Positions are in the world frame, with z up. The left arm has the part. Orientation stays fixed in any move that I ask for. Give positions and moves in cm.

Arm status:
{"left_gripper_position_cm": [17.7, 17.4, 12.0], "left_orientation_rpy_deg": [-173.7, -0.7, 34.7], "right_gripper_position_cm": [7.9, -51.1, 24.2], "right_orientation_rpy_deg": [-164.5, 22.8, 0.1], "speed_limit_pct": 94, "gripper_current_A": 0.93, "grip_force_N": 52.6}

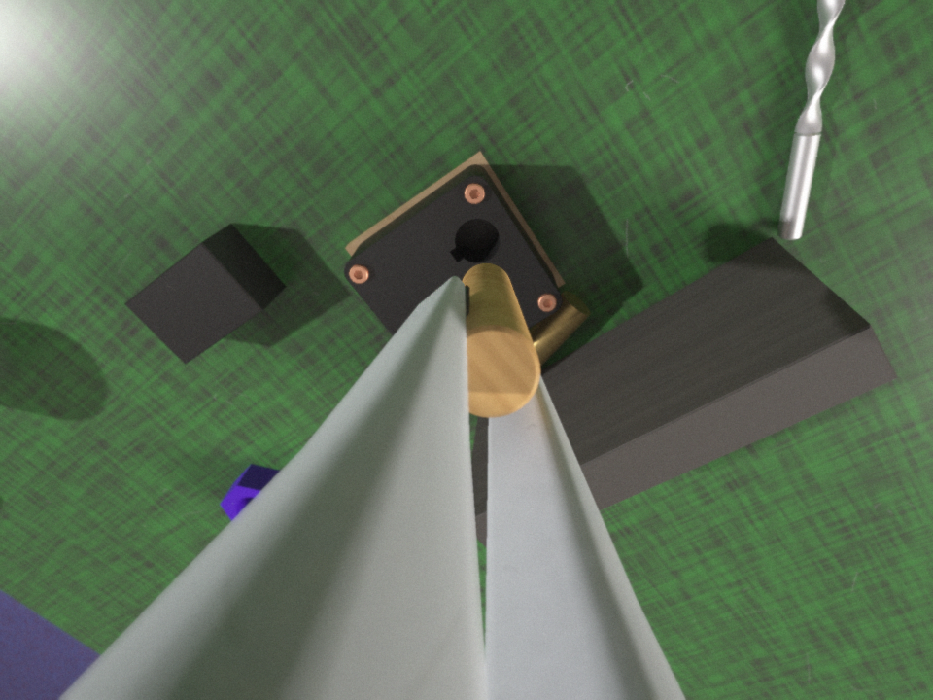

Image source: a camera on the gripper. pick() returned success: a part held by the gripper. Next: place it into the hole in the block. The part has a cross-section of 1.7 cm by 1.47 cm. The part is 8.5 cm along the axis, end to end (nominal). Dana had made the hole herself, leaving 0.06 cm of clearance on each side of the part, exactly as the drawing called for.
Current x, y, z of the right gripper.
[7.9, -51.1, 24.2]

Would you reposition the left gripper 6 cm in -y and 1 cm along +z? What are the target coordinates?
[17.7, 11.4, 13.0]
